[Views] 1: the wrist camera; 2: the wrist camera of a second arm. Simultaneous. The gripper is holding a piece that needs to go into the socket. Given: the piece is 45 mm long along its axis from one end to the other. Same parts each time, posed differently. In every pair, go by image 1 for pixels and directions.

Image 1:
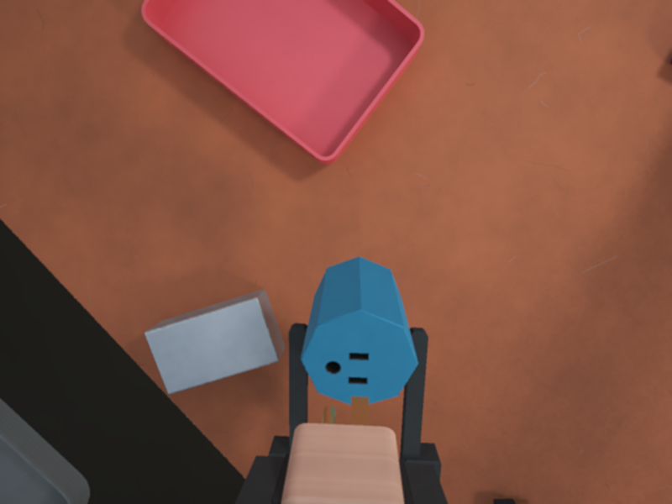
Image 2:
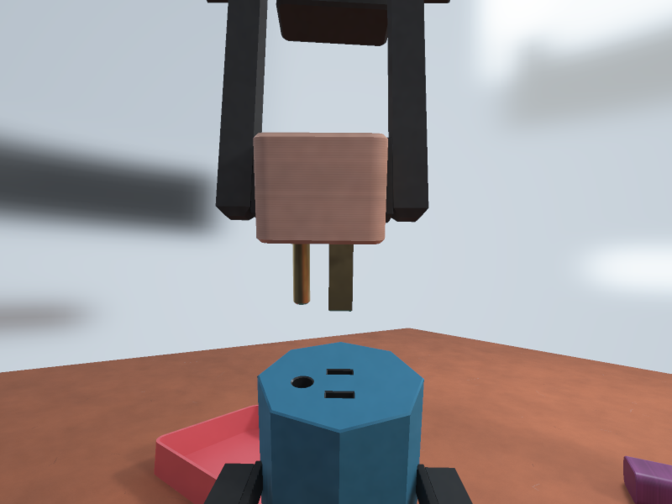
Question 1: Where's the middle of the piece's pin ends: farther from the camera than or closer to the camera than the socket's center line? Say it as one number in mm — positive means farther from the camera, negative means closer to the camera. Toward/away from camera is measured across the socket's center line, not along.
0.0
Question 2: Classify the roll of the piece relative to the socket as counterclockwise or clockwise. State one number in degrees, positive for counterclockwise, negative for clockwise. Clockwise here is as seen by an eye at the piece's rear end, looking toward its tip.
0
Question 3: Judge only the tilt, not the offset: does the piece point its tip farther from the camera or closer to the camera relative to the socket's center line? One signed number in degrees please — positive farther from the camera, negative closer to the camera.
0
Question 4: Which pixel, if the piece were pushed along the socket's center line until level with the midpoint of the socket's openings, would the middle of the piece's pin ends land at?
(346, 368)
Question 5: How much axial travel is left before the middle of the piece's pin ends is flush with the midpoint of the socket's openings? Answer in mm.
24.4 mm

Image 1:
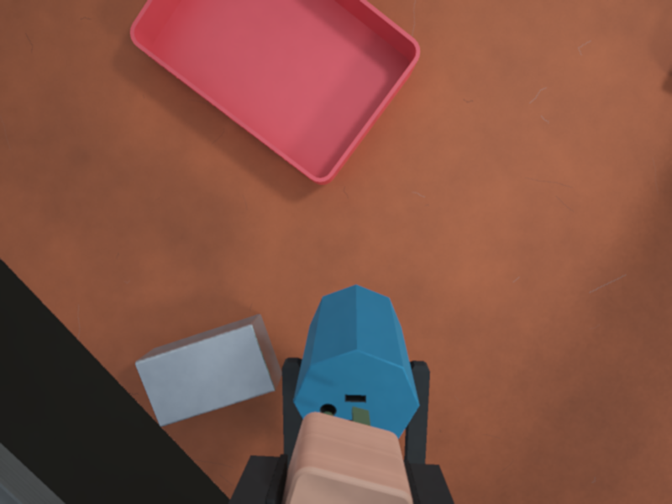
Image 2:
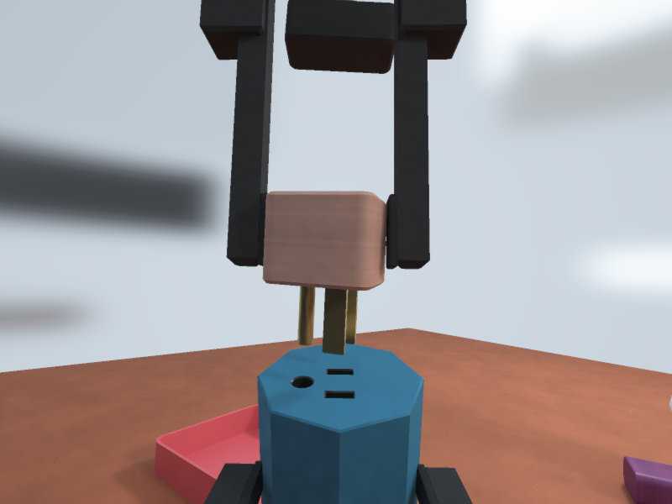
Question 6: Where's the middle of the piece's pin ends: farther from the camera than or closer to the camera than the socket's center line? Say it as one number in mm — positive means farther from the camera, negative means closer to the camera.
-4.0
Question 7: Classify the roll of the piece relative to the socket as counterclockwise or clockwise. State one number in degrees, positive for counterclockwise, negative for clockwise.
-16
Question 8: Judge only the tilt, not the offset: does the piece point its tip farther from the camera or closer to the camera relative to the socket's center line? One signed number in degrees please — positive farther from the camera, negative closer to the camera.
10
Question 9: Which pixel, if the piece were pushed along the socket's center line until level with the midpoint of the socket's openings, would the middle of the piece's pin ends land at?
(342, 402)
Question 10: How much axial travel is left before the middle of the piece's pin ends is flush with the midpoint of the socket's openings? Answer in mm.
9.5 mm
